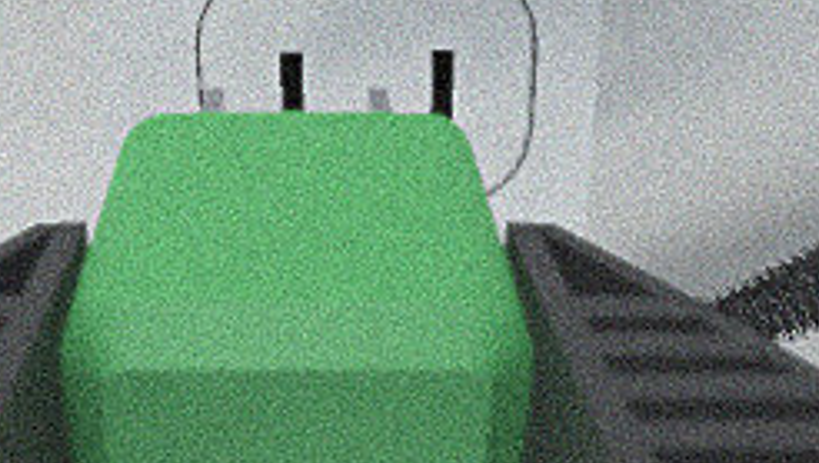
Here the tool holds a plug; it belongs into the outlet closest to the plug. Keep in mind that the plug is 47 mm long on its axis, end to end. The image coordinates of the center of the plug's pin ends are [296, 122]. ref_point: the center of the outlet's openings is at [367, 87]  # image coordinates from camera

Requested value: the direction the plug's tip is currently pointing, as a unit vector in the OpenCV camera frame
[0.00, -0.57, 0.82]

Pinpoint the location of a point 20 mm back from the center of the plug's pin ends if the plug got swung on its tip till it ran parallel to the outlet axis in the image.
[285, 235]

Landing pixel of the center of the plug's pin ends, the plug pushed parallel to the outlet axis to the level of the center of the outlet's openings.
[299, 91]

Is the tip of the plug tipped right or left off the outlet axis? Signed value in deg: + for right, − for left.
-2

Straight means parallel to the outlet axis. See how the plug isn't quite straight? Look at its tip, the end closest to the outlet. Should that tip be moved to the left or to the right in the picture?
Right

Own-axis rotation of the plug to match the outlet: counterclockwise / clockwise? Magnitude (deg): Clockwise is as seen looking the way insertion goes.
2 deg counterclockwise

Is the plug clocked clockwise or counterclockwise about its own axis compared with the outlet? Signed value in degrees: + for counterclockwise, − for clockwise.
-2

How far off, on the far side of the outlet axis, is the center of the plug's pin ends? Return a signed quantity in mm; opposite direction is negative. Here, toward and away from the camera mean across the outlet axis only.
0.5
